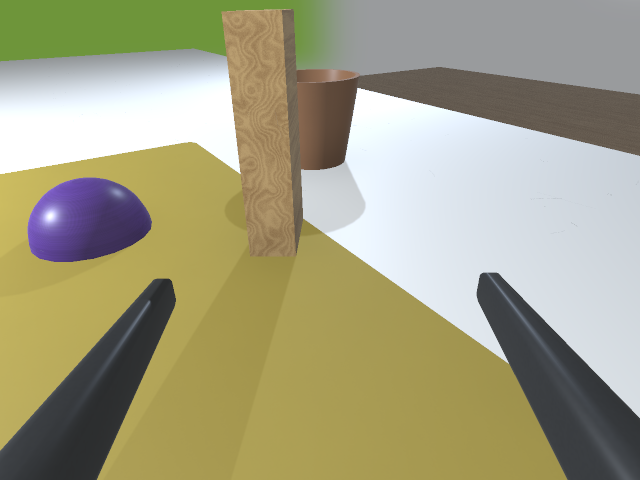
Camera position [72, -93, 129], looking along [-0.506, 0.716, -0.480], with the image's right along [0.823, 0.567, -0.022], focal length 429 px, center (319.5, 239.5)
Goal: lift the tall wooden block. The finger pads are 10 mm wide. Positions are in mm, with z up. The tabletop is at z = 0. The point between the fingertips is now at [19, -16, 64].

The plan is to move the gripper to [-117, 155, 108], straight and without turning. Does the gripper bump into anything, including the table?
No.

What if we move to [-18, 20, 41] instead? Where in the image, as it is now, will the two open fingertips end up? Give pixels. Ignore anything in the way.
[197, 264] and [401, 260]

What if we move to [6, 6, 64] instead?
[204, 243] and [458, 238]
